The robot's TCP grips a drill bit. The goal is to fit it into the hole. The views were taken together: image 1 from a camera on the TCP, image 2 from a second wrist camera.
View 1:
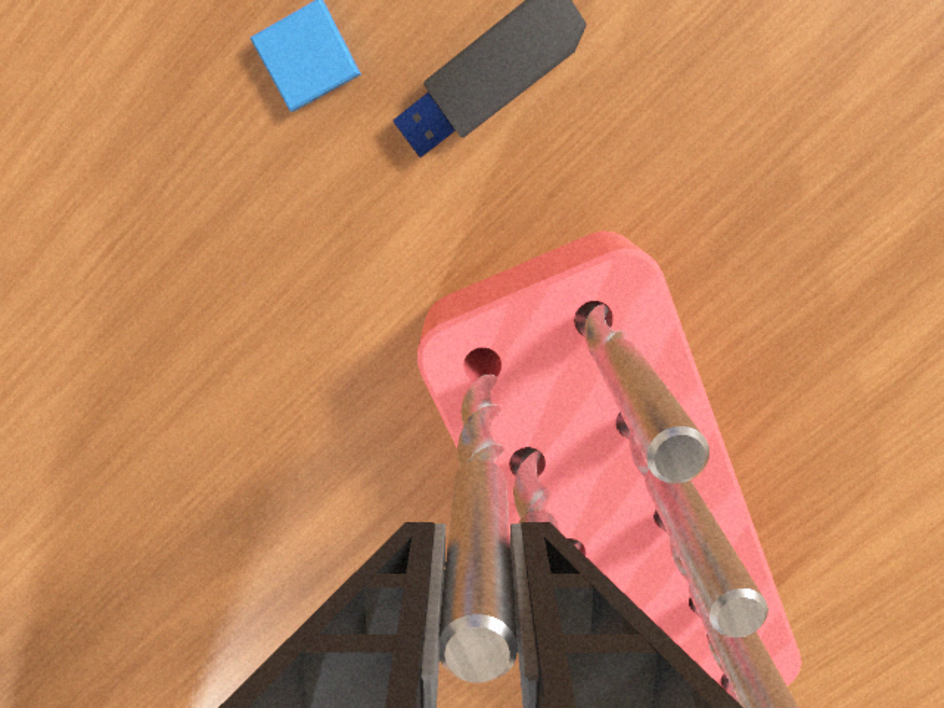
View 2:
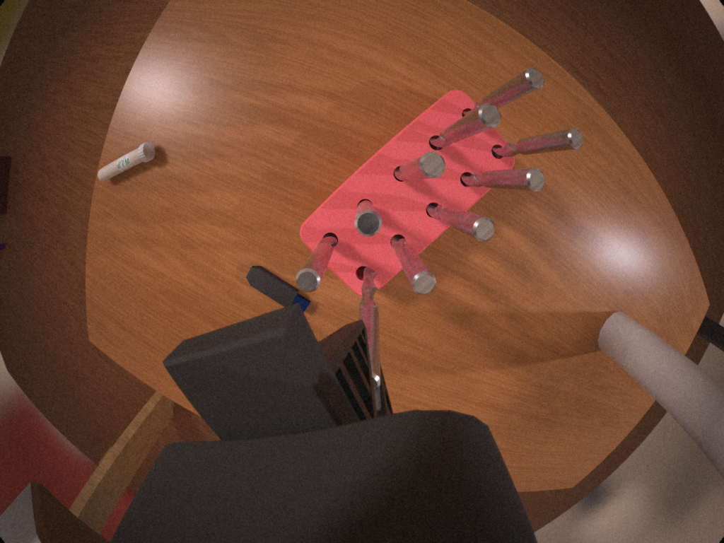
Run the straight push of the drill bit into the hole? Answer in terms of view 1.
Not yet. Tilt the drill bit's back end 3° away from the camera, pivoting on its leading end. Move the drill bit 5 mm toward the camera. Then guide it straight in.
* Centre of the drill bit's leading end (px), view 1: (481, 386)
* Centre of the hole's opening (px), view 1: (482, 365)
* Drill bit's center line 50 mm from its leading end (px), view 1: (480, 466)
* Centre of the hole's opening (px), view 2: (363, 273)
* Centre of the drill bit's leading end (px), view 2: (370, 271)
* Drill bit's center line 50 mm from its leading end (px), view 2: (369, 307)
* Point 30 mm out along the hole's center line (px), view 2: (363, 290)
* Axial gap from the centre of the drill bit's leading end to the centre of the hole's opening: 2 mm
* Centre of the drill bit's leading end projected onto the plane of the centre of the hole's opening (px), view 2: (370, 271)
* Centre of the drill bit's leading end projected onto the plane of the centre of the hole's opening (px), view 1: (481, 384)
